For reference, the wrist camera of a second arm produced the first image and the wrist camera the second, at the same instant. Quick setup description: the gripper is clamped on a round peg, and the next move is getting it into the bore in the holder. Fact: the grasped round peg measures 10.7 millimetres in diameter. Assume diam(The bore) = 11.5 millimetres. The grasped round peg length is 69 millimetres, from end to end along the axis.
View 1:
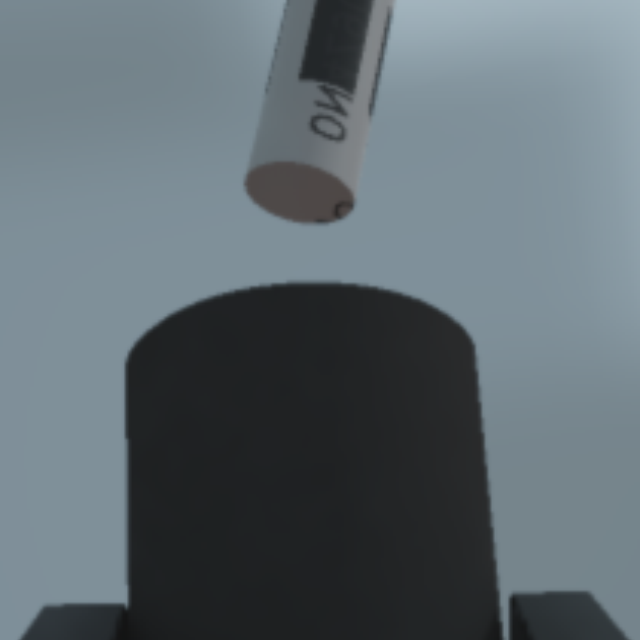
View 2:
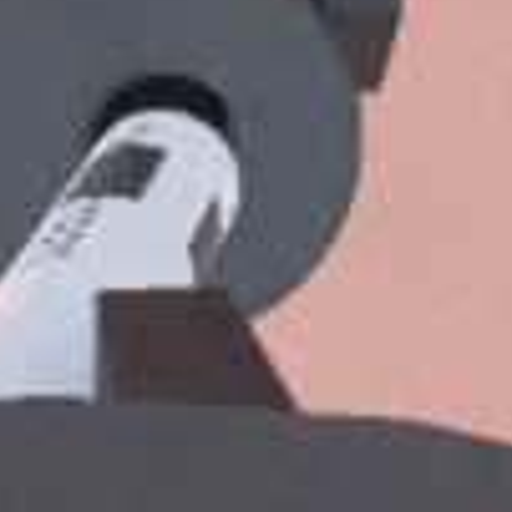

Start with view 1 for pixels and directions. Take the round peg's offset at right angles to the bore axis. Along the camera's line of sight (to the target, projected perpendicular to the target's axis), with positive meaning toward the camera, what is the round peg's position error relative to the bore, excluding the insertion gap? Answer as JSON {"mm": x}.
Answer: {"mm": 1.7}
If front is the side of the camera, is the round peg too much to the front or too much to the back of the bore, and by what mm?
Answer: Too much to the front, 1.7 mm.
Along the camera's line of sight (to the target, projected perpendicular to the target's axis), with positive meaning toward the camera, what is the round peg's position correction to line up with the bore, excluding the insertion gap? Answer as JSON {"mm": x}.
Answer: {"mm": -1.7}
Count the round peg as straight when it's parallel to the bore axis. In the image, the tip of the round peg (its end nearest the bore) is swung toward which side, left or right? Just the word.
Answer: left
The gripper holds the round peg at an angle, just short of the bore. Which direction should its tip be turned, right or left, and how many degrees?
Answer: Right, 13 degrees
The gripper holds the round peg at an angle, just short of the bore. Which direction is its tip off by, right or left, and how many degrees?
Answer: Left, 13 degrees
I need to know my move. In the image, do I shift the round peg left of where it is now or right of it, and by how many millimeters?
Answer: Left of it, 1.6 mm
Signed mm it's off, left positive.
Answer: -1.6 mm
